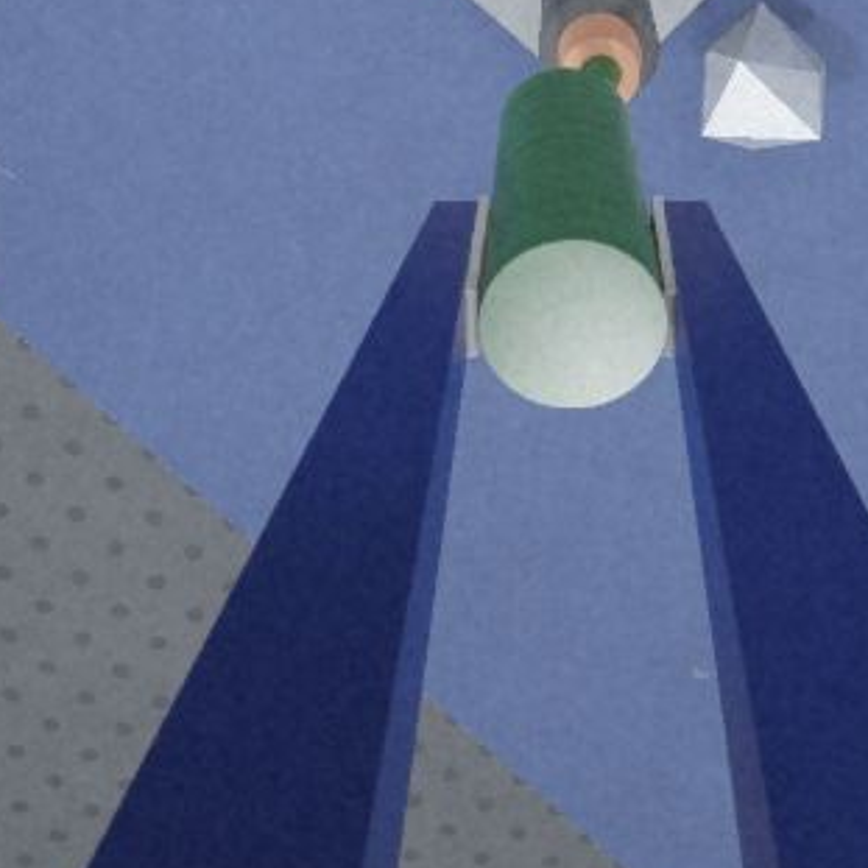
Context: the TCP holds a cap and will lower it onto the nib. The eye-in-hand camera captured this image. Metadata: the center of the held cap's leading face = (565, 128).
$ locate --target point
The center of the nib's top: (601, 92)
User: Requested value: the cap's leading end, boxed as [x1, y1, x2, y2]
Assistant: [499, 66, 630, 189]
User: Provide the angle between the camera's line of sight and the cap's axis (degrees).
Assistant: 23 degrees
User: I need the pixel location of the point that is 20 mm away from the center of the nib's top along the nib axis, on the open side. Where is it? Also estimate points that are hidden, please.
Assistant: (606, 153)
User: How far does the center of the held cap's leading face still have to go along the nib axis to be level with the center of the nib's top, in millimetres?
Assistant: 11.9 mm
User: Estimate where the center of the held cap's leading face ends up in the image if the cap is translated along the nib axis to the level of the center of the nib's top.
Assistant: (565, 93)
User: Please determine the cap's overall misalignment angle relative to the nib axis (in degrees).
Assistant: 2 degrees
